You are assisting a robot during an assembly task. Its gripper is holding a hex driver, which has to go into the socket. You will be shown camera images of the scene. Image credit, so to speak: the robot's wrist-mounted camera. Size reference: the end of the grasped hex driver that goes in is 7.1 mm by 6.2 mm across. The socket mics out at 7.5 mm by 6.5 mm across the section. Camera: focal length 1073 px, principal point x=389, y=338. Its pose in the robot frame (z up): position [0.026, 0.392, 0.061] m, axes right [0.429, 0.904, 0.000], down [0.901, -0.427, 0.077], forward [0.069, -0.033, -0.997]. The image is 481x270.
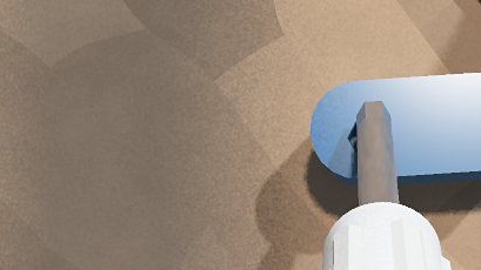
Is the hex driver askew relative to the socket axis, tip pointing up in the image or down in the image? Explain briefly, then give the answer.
Tip at x=373, y=114
50 mm back along its center line: x=379, y=219
If it were straight, that would be at x=368, y=74
The difference has a component of 142.0 px down in the image
At about 6.07 px/mm, that's 142.0 / 6.07 = 23.4 mm
Its upper end leans asin(23.4 / 50) = 28° that way, so its tip points up in the image
So: Up
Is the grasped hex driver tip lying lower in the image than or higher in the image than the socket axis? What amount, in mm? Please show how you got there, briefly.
Tip at x=373, y=114, socket at x=365, y=137
Gap along the axis ≈ 6.5 mm
Pushed straight in, it lands at x=373, y=118
Its miss has a component of 18.6 px up in the image
Scale that way ≈ 4.69 px/mm
Offset = 18.6 / 4.69 = 4.0 mm
So: 4.0 mm higher
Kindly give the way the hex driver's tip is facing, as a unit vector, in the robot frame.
[-0.44, 0.17, -0.88]
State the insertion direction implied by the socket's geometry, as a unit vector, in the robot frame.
[0.00, 0.00, -1.00]
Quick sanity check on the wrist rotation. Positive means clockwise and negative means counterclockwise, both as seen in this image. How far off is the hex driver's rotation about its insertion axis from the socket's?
4°
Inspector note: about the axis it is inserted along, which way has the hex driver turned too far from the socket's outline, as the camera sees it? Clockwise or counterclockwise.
clockwise
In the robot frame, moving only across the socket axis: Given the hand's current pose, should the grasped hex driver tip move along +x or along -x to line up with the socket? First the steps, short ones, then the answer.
Move right ≈ -1.8 mm, along [0.43, 0.90, 0.00]
Move down in the image ≈ 4.0 mm, along [0.90, -0.43, 0.00]
x: -1.8 × 0.43 + 4.0 × 0.9 = 2.8 mm
So: +x
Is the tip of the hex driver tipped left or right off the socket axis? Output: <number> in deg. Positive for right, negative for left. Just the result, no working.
-2
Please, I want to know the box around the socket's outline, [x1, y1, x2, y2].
[349, 121, 381, 152]
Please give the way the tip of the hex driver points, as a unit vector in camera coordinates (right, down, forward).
[-0.03, -0.53, 0.84]
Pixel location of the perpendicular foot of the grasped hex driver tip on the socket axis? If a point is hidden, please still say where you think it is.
x=364, y=133
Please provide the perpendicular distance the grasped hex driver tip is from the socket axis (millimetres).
4.4
